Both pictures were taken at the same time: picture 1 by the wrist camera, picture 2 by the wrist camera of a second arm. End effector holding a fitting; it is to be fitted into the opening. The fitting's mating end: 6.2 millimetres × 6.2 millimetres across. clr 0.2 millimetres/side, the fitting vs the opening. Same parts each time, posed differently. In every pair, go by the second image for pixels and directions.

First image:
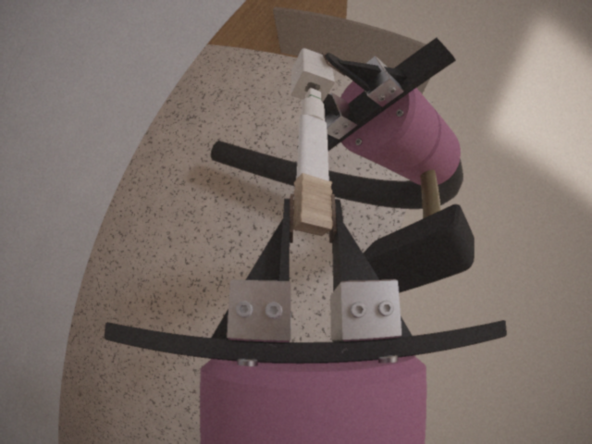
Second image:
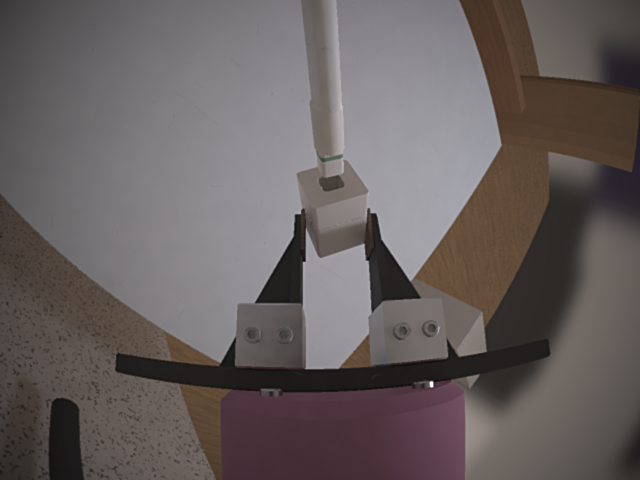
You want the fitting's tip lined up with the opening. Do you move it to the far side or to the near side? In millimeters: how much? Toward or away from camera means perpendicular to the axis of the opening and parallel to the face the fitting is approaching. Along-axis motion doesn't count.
0 mm
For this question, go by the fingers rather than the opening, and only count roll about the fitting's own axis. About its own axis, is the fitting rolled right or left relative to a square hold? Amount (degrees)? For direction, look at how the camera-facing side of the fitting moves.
23.5° left
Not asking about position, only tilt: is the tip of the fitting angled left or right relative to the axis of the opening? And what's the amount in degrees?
0.2° right
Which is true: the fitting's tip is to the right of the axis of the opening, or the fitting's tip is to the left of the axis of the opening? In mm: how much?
0 mm
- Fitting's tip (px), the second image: (330, 170)
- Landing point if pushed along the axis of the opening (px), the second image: (331, 182)

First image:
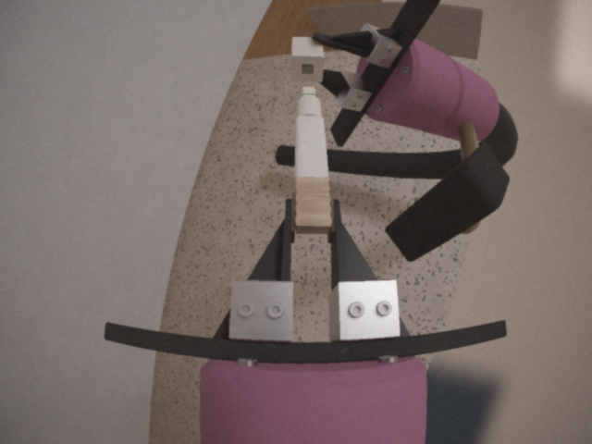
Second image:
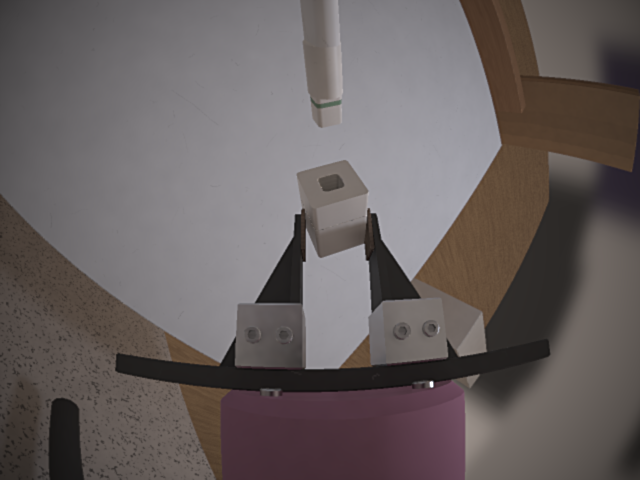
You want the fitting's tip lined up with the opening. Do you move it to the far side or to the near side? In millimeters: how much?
0 mm
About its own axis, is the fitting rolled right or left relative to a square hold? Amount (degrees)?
0.0°
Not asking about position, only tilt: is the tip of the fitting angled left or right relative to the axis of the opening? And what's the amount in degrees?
0.0°
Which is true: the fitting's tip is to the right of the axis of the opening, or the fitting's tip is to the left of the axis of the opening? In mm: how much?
0 mm
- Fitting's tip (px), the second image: (327, 120)
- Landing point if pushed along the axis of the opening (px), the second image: (331, 182)

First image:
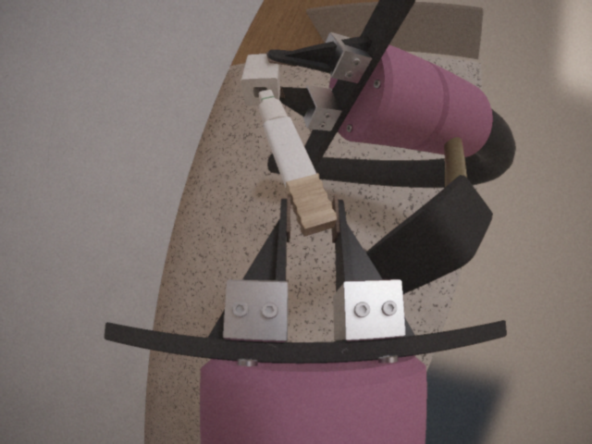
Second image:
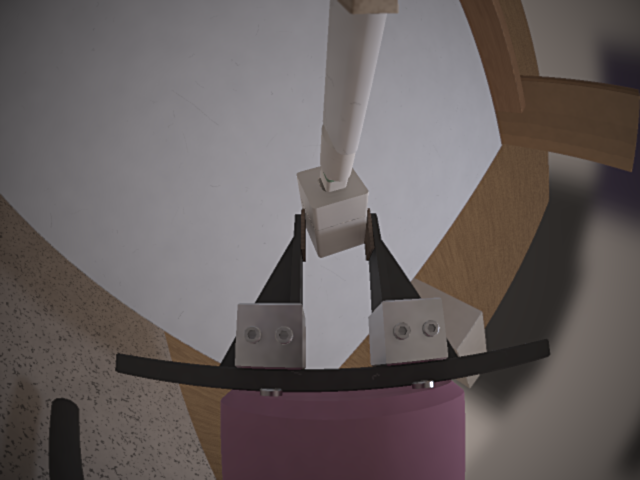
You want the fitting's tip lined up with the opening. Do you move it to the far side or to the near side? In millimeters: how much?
2 mm to the far side
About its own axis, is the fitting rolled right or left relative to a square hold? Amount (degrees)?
0.0°
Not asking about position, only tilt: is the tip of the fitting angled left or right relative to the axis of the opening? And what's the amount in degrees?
5.6° left
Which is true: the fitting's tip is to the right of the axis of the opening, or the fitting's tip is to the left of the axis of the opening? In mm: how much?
1 mm right
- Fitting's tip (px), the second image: (333, 181)
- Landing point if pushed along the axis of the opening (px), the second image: (333, 187)

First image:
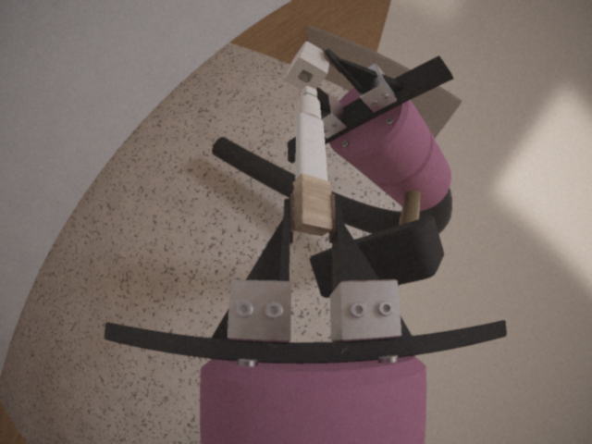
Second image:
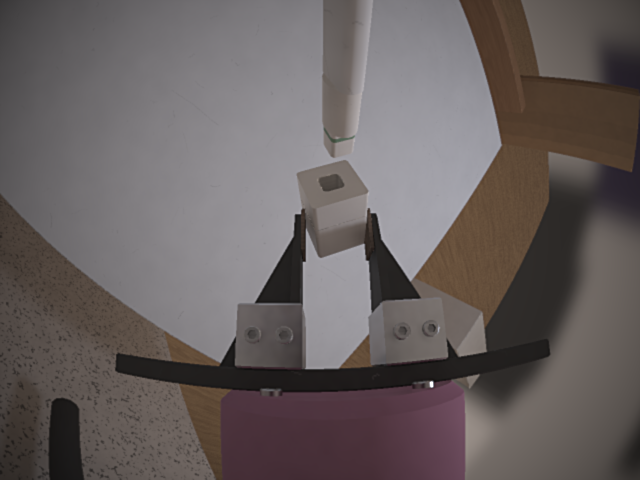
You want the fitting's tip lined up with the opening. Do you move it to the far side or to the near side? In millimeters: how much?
3 mm to the far side
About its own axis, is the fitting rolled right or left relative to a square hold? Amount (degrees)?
25.4° left
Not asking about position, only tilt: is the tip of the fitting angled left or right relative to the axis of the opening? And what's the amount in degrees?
3.9° left
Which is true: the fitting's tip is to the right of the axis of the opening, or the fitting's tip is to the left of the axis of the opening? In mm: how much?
2 mm right
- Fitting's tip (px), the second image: (338, 148)
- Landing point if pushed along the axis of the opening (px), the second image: (339, 188)

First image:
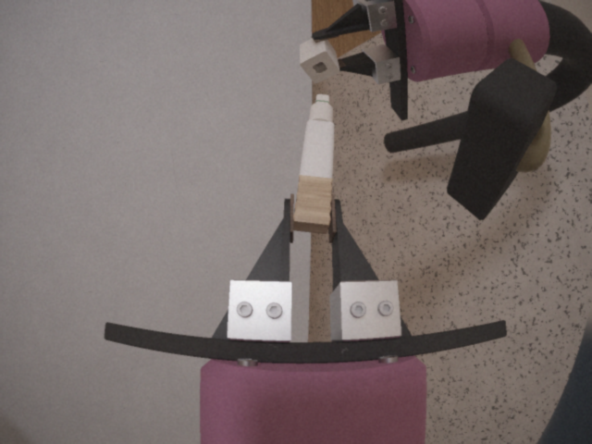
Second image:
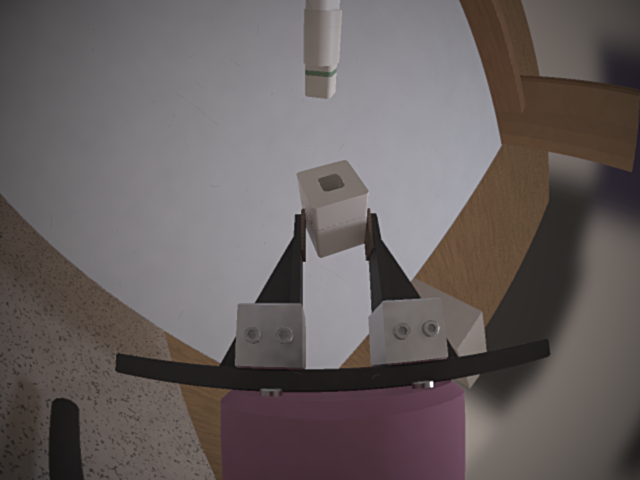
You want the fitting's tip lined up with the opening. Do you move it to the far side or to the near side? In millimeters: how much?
1 mm to the near side
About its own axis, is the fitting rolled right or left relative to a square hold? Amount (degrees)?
0.2° left
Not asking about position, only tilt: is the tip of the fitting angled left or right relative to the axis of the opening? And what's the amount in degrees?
6.0° left
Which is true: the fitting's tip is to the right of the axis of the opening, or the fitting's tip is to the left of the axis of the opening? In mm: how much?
1 mm left
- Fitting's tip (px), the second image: (320, 94)
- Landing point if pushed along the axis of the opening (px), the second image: (327, 180)
